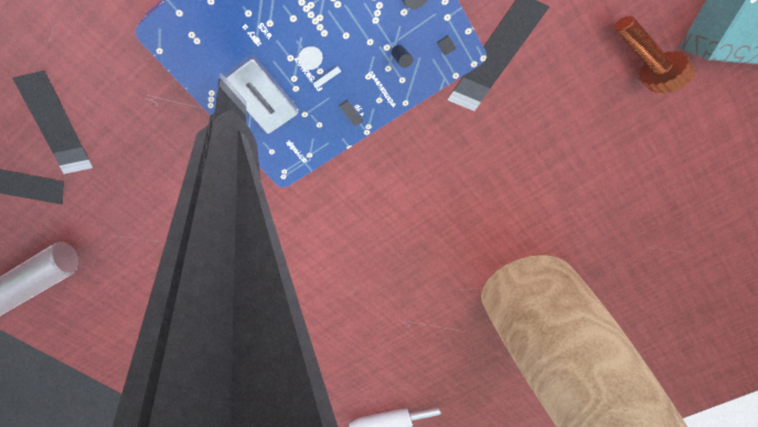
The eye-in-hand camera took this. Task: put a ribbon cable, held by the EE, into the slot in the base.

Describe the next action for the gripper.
Move the ribbon cable 9 mm right and 6 mm to the far side. Then push it straight in.
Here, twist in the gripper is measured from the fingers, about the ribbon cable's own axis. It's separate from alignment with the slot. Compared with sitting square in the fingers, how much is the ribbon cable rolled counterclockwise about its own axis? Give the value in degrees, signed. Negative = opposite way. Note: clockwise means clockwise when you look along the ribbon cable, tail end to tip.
0
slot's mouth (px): (260, 99)
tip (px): (233, 87)
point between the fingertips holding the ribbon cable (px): (228, 129)
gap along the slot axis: 5 mm
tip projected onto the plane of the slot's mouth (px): (233, 81)
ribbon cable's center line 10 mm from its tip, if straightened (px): (232, 101)
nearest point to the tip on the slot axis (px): (261, 105)
